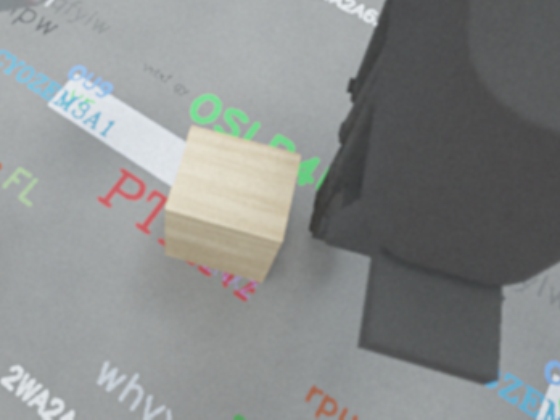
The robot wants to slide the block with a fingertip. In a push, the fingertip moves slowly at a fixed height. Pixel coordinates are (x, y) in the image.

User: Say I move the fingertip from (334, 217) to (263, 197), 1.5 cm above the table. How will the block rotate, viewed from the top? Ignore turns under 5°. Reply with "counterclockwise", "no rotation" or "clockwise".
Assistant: counterclockwise

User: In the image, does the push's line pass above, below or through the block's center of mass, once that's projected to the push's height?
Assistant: Above it

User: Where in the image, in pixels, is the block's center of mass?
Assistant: (228, 208)
